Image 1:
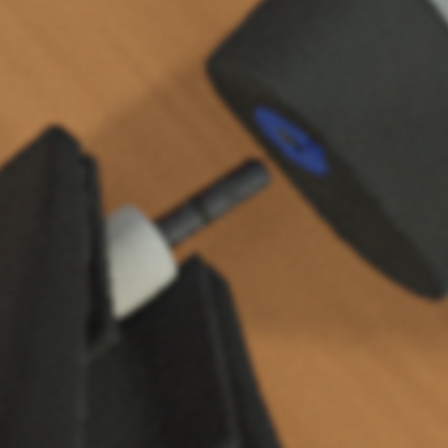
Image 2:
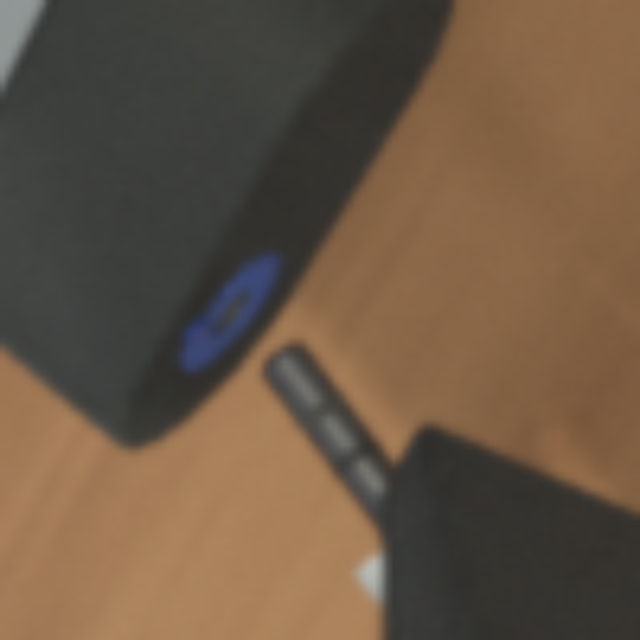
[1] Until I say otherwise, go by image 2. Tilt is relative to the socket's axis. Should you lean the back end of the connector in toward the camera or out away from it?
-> toward
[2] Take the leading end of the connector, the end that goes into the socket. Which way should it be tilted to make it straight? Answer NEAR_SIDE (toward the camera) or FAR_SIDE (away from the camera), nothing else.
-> FAR_SIDE
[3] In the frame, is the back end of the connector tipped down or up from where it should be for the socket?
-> down
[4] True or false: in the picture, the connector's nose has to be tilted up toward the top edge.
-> False
